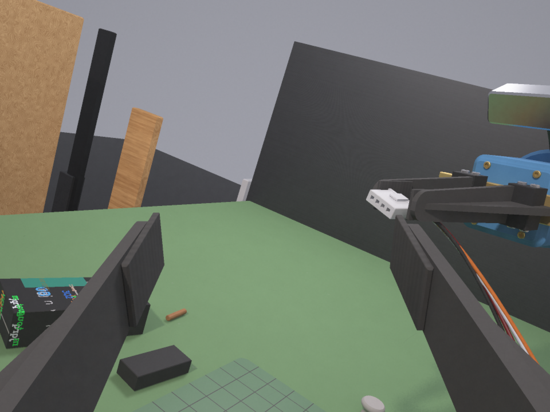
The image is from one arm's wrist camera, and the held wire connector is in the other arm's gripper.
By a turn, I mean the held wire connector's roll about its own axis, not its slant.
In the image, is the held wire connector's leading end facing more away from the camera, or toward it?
Toward
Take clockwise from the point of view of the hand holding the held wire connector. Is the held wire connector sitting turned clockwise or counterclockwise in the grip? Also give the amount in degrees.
17° counterclockwise
